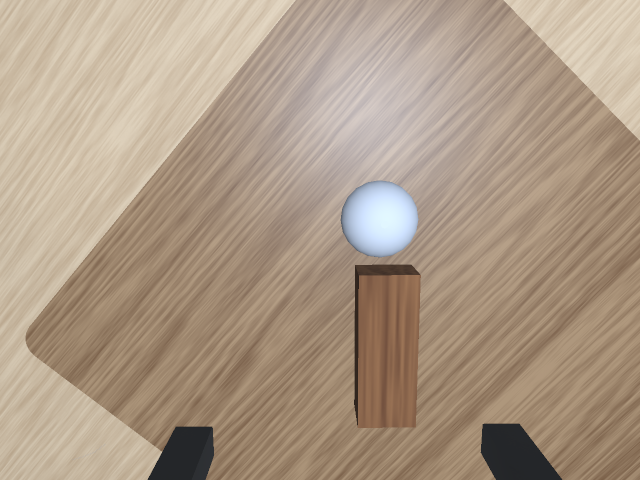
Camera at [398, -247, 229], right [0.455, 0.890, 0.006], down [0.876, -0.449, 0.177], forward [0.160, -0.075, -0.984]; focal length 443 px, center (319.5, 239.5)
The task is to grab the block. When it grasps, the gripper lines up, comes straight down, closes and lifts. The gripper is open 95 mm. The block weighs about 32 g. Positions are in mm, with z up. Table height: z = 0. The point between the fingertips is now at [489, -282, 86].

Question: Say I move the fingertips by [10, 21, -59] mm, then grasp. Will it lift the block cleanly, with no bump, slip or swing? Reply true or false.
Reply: false
